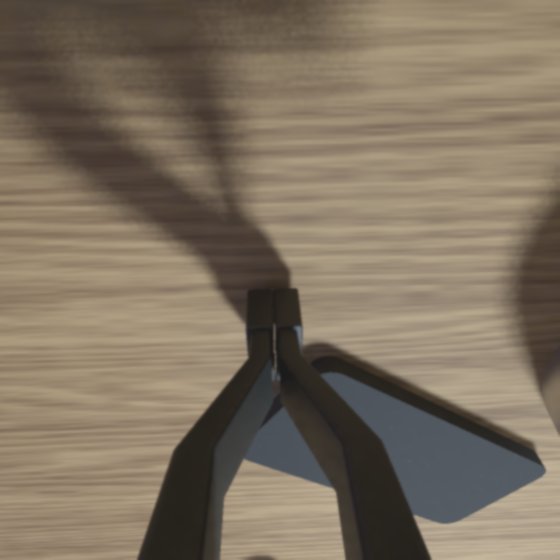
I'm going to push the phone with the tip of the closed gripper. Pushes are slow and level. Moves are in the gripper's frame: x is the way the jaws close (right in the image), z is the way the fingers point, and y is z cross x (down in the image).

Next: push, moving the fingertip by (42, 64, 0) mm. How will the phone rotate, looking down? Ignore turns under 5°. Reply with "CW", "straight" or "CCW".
straight

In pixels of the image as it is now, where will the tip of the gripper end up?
(368, 419)
